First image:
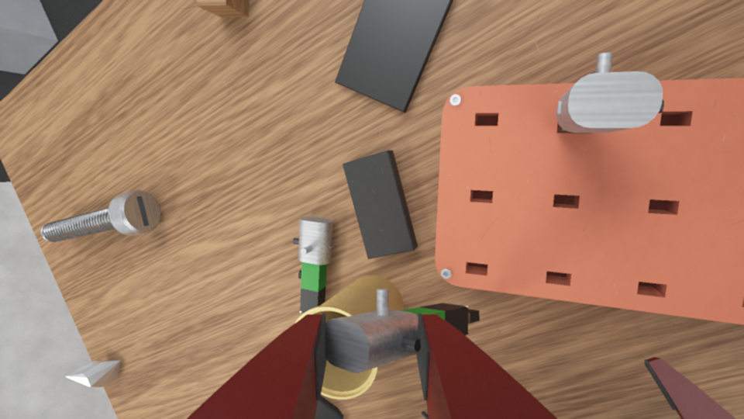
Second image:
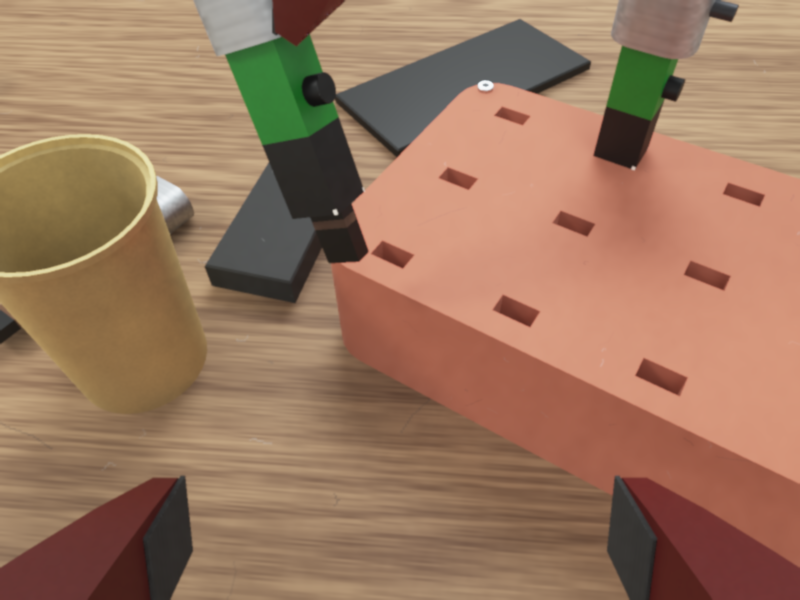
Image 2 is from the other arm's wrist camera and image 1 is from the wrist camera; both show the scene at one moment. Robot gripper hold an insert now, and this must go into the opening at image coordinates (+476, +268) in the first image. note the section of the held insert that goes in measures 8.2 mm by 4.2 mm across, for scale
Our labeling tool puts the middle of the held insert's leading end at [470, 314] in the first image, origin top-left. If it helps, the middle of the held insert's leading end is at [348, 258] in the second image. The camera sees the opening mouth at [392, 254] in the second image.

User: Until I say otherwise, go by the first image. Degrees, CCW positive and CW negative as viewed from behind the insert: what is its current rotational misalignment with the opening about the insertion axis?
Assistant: 8.2°

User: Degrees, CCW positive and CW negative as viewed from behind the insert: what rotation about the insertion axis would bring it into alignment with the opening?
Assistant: -8.2°

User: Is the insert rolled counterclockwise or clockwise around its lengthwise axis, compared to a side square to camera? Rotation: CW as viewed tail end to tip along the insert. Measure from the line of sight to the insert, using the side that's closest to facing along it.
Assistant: Clockwise

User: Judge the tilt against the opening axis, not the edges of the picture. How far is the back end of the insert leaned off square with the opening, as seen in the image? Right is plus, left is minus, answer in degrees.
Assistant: -27.0°

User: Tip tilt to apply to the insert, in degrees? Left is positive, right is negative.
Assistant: +27.0°

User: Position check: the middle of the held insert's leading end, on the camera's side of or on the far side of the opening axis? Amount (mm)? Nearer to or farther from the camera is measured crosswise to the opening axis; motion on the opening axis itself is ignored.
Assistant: Far side, 16 mm

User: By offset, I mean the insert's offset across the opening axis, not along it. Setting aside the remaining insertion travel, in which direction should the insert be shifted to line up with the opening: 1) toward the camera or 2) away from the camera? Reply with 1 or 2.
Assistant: 1

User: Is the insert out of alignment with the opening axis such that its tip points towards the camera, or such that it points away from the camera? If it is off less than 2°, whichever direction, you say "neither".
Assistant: Away

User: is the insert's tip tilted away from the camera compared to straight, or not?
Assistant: yes
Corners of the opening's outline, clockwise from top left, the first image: [466, 261], [487, 264], [487, 276], [465, 273]
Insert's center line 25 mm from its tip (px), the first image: [436, 322]
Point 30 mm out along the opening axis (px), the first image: [470, 292]
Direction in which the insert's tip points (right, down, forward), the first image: [0.70, 0.07, 0.71]
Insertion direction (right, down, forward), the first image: [0.33, -0.14, 0.93]
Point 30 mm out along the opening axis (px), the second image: [387, 154]
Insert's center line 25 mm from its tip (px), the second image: [306, 146]
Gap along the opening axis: 13 mm
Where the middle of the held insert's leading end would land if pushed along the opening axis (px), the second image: [353, 297]
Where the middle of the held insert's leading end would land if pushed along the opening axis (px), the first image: [473, 302]

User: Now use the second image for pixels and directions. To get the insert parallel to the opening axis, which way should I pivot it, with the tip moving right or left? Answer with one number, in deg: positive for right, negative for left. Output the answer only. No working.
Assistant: -14.0

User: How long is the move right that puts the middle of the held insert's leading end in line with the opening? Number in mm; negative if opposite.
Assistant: 10

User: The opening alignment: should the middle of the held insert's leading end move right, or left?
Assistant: Right
